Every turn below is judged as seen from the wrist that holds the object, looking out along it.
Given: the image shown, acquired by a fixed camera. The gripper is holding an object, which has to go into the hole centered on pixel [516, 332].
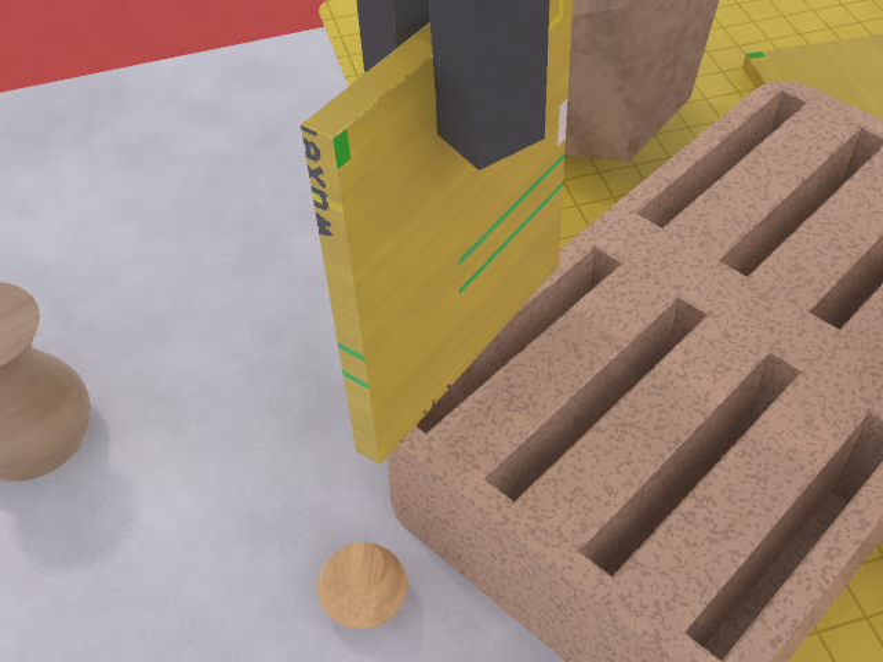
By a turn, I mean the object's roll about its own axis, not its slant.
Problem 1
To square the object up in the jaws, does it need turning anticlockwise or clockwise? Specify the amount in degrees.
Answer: Clockwise, 20°
